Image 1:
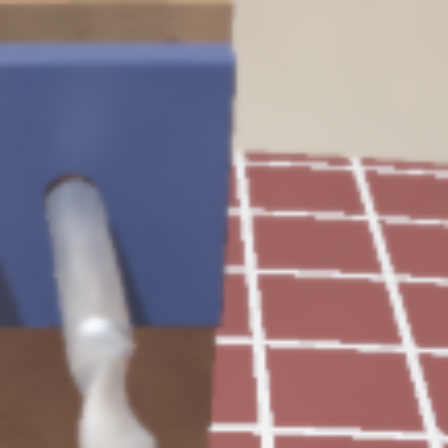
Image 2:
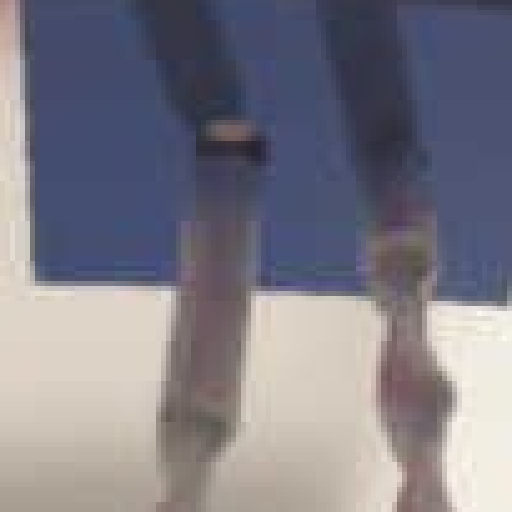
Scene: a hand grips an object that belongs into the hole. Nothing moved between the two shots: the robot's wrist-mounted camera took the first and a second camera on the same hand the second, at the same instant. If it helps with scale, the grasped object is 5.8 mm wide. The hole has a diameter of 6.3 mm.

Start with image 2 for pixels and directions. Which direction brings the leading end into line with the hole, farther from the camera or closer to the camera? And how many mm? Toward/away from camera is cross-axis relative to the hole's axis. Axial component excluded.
0.7 mm closer
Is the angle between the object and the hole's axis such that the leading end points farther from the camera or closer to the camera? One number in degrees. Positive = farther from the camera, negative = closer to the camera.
1
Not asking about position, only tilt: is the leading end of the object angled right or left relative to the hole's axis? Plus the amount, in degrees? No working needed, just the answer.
4 degrees right
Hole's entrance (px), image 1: (72, 200)
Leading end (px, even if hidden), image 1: (74, 203)
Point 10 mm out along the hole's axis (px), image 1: (72, 241)
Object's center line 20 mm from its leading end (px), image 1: (91, 295)
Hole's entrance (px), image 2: (231, 152)
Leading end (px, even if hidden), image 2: (227, 175)
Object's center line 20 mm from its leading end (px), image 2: (208, 336)
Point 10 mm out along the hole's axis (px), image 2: (231, 226)
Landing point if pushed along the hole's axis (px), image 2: (227, 158)
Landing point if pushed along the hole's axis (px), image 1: (74, 194)
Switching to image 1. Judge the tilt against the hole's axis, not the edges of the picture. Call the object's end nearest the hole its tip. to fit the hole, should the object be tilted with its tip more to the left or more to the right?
right
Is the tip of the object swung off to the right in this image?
No.
